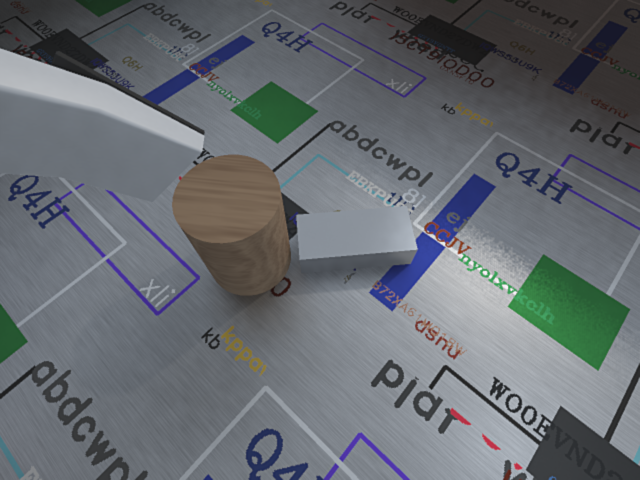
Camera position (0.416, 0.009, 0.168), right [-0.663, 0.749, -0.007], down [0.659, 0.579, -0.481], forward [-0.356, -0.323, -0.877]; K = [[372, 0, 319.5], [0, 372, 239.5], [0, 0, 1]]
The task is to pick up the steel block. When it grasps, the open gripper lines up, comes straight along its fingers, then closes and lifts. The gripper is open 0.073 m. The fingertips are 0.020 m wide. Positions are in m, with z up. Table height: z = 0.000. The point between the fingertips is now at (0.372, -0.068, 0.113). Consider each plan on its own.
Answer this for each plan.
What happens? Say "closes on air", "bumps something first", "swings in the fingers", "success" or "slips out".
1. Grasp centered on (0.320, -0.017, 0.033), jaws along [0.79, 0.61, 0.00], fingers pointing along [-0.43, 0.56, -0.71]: closes on air
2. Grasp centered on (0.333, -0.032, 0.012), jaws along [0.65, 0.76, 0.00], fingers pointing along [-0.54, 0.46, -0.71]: success
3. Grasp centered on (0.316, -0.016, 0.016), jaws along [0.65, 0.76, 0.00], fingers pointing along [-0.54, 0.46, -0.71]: success
